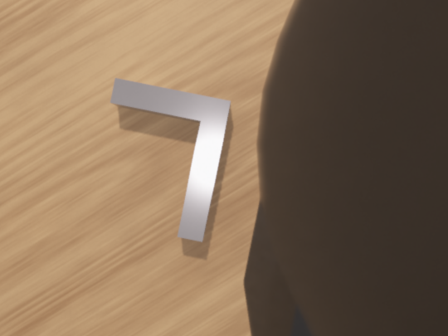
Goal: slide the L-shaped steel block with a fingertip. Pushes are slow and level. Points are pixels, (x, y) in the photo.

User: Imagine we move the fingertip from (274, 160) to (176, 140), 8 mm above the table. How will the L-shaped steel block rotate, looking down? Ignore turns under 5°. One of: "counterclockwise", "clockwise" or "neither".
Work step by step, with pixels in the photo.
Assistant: In the photo, it goes mostly left.
The center of mass is at (187, 142).
The push's line passes through the center of mass.
Pushing left, through the center of mass, slides it with almost no turn.
Answer: neither
